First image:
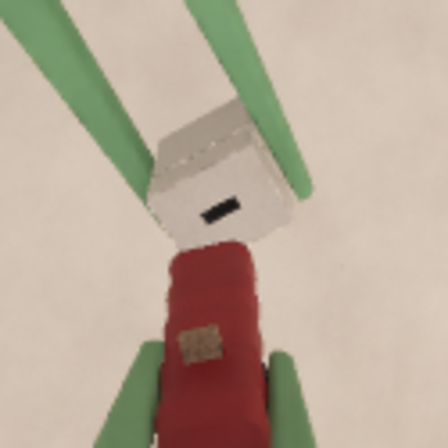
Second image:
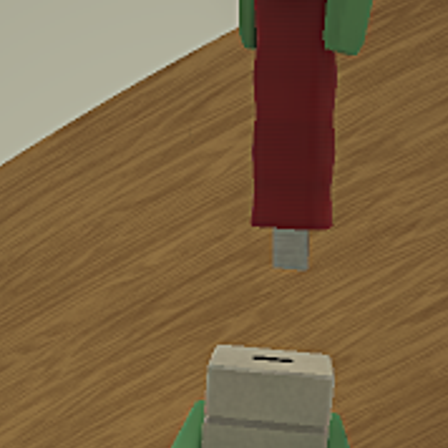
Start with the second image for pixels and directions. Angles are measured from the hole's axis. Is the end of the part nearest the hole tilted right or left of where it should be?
right
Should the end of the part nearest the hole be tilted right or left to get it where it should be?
left
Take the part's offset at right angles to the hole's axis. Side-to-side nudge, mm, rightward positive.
-1.2 mm
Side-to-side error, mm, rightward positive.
1.2 mm
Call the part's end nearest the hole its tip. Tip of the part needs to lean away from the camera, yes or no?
No
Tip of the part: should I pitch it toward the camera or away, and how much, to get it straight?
Toward, 3°
